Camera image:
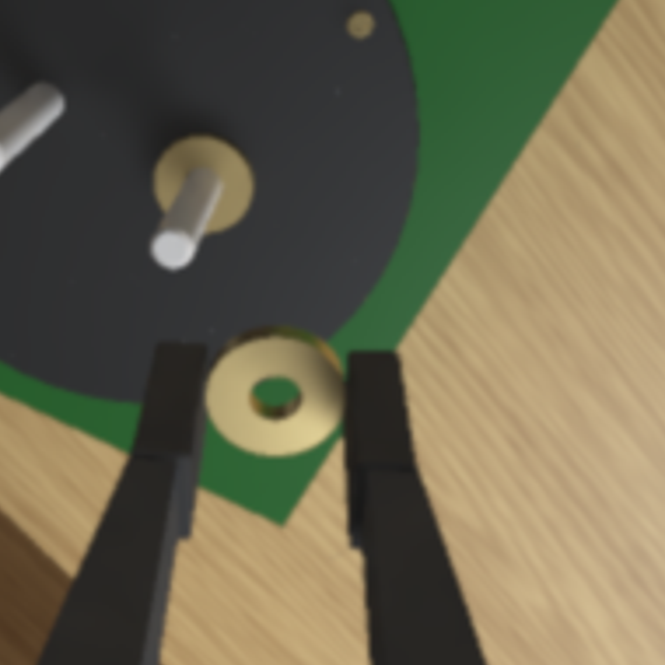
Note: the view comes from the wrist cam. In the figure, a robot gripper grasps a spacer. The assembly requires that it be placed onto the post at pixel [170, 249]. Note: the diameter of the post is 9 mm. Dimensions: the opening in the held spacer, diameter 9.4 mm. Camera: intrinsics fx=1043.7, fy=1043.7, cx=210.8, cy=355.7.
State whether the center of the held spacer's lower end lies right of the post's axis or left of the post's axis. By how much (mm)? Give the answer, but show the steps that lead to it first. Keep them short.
Leading end at (275, 383), post at (170, 249)
Gap along the axis ≈ 39.2 mm
Pushed straight on, it lands at (294, 292)
Its miss has a component of 131.1 px right
Scale that way ≈ 4.77 px/mm
Offset = 131.1 / 4.77 = 27.5 mm
Answer: Right, 27.5 mm
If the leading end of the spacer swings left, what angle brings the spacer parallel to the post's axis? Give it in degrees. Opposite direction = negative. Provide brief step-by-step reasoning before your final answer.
Leading end at (275, 383)
10 mm back along its center line: (276, 414)
If it were straight, that would be at (269, 412)
The difference has a component of 7.3 px right
At about 5.93 px/mm, that's 7.3 / 5.93 = 1.2 mm
Its back end leans asin(1.2 / 10) = 7° that way, so its leading end points left
Answer: -7
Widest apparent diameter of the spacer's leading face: 135 px
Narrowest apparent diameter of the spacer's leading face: 114 px
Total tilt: 7°
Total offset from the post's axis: 27.5 mm
